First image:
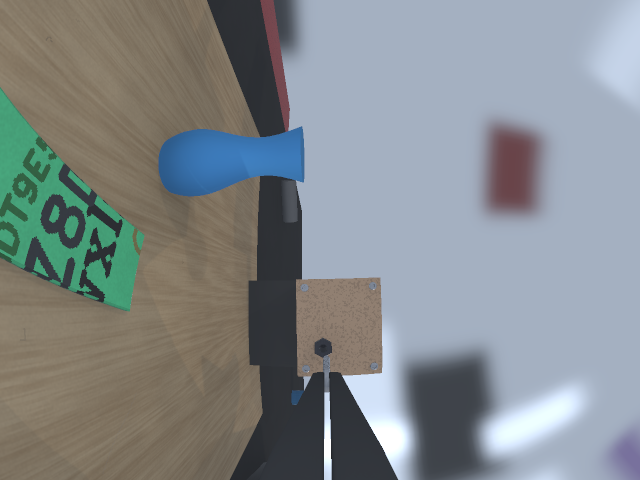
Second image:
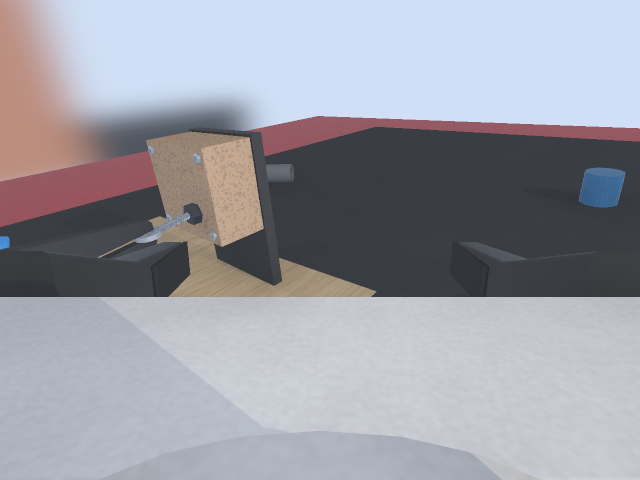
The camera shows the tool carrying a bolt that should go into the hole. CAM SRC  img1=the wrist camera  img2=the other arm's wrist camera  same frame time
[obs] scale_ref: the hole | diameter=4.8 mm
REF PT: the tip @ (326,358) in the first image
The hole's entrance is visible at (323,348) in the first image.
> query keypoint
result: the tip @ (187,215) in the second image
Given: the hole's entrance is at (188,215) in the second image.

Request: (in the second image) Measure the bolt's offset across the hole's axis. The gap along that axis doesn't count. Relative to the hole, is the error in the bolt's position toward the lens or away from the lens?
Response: Toward the lens
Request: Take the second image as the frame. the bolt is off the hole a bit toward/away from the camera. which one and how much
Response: toward, 5.9 mm
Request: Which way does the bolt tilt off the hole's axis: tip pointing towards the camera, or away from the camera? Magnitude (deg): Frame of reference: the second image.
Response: away, 13°
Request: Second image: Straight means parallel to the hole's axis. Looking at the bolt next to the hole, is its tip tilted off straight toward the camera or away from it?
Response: Its tip is tilted off away from the camera.
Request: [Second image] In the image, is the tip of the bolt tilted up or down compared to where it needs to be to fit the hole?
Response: up
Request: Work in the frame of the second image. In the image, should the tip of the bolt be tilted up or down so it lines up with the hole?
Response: down
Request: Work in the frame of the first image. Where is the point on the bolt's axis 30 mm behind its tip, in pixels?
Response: (326,383)
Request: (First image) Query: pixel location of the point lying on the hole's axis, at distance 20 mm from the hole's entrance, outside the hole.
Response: (323,355)
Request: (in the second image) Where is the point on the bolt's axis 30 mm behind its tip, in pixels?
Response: (141,238)
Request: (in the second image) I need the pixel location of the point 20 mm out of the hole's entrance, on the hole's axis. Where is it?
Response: (154,227)
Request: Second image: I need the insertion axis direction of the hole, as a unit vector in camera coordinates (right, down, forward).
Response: [0.68, -0.36, 0.64]
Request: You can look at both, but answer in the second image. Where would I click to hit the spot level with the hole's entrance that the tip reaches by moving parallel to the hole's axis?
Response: (192,214)
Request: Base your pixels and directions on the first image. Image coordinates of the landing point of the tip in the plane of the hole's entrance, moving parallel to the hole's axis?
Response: (326,357)
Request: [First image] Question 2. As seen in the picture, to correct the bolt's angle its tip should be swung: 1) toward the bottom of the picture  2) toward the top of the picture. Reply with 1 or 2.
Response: 1
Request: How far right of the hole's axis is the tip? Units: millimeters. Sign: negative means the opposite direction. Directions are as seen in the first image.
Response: 2.1
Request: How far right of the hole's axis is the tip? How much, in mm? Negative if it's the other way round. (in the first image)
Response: 2.1
